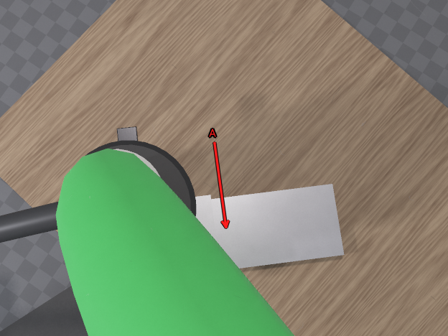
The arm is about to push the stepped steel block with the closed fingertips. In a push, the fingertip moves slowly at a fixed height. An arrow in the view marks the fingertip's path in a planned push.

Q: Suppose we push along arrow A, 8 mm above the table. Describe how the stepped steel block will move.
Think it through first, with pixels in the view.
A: The push goes from [214, 142] to [226, 227].
In the view, it goes mostly down.
The center of mass is at [229, 232].
The push's line passes through the center of mass.
Pushing down, through the center of mass, slides it with almost no turn.
Answer: It slides along with almost no turn.
